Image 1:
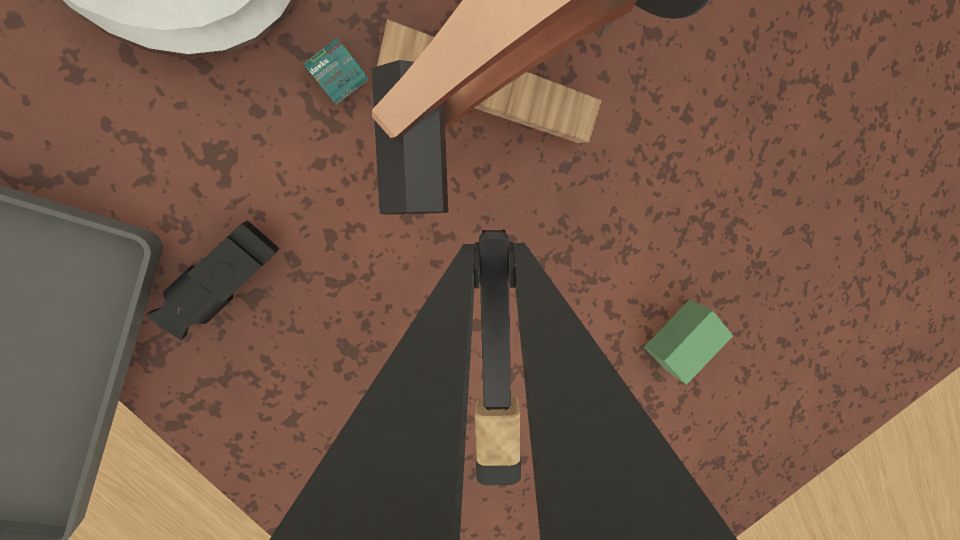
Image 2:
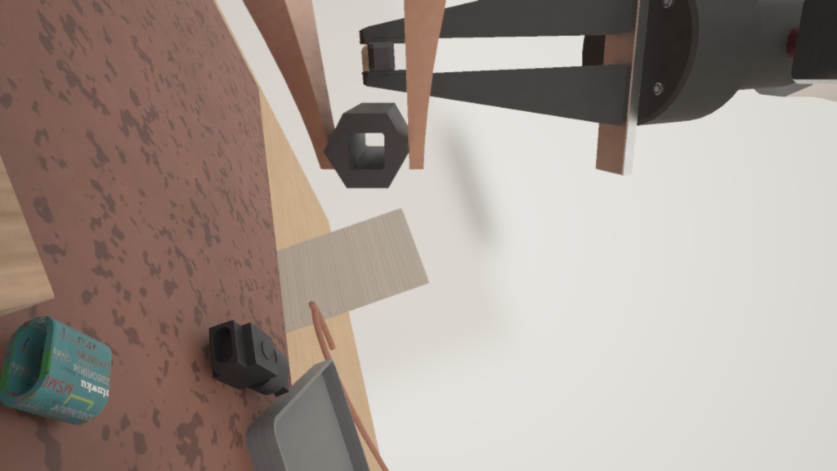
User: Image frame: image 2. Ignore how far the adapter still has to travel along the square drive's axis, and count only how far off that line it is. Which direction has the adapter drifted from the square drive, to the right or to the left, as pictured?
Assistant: It has drifted to the left.
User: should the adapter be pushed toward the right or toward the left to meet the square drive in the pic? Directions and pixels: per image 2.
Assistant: toward the right
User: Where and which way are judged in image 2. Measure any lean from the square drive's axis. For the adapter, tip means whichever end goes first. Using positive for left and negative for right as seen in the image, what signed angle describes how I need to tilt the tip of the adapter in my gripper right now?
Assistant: 6°
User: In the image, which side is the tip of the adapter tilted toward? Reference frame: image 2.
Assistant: Right
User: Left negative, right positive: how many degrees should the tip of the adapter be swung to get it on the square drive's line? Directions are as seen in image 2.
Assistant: -6°
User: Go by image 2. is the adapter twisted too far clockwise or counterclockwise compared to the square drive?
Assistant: clockwise
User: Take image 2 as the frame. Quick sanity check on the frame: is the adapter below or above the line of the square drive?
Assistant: Below
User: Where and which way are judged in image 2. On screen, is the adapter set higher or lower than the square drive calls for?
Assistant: lower
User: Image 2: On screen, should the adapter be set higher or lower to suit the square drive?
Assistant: higher
